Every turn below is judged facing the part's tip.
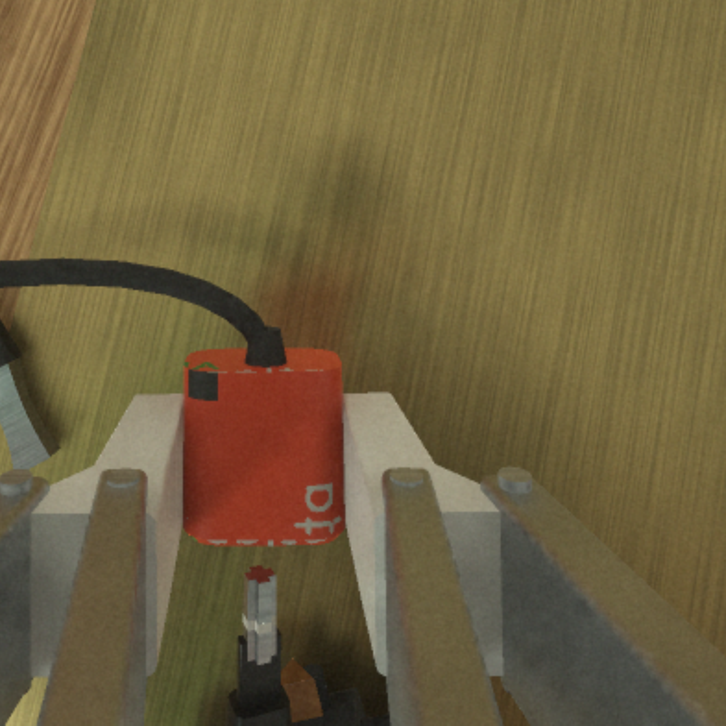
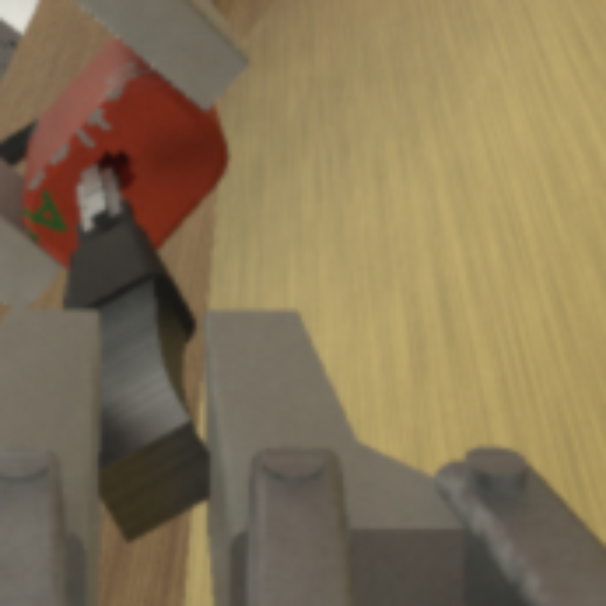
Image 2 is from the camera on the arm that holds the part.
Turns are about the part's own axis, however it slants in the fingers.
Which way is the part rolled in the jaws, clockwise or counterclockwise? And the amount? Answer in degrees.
clockwise, 27.2 degrees
